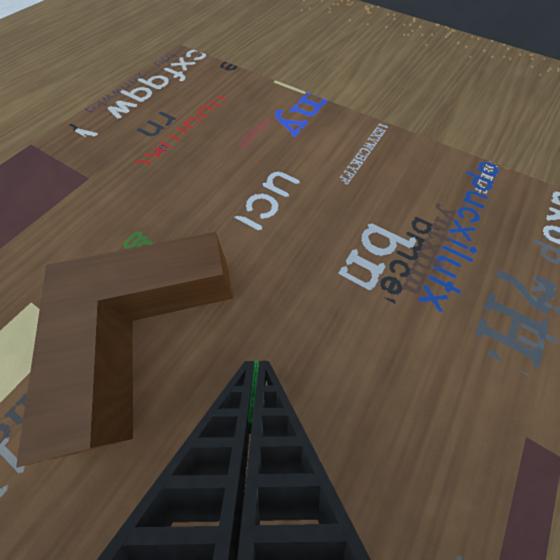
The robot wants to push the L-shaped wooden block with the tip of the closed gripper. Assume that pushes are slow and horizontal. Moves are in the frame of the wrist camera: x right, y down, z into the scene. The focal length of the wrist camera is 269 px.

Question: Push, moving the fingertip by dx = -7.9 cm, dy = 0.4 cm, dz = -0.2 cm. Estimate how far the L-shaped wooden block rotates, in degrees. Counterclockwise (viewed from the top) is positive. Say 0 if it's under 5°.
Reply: -32
